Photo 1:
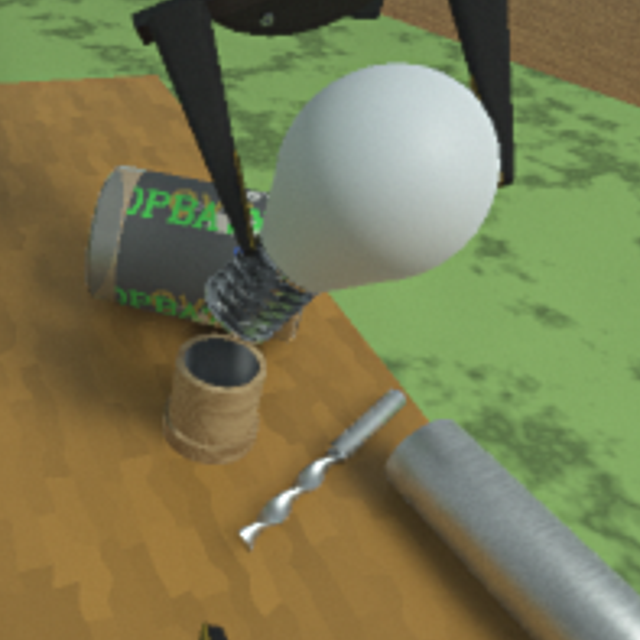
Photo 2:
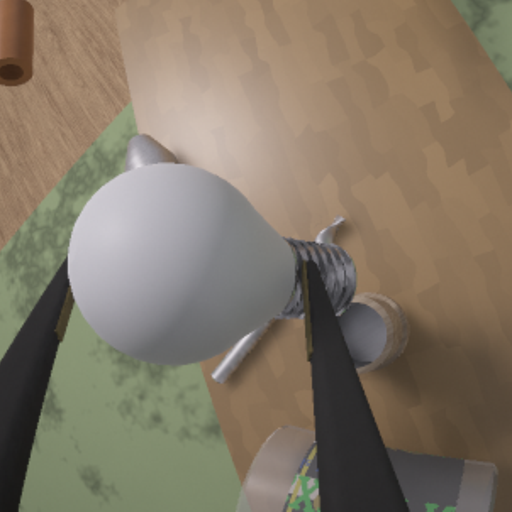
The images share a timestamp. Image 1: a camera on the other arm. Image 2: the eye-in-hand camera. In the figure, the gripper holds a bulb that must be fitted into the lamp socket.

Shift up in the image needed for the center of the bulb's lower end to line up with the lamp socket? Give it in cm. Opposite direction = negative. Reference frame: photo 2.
-1.99
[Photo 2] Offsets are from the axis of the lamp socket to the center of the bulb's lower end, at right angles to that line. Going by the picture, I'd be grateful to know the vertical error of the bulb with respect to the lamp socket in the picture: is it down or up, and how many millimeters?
Up, 19.9 mm
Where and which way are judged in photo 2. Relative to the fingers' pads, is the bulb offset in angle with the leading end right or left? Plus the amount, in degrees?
Right, 57 degrees
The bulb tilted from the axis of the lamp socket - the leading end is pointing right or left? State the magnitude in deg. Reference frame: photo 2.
Right, 31 degrees
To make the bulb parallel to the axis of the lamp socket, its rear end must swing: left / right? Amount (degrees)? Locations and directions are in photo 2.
Right, 31 degrees
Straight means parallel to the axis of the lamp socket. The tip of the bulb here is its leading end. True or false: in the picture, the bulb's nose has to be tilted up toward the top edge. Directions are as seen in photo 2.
True
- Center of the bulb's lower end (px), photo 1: (235, 312)
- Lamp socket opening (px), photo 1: (221, 362)
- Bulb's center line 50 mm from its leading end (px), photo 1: (357, 199)
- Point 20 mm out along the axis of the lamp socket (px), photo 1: (230, 317)
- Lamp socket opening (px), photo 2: (353, 335)
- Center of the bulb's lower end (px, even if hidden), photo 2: (331, 282)
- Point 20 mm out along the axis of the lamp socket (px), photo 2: (340, 338)
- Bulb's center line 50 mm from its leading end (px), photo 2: (197, 268)
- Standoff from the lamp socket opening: 3.69 cm
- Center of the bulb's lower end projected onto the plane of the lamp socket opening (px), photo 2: (355, 286)
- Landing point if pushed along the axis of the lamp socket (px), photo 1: (217, 399)
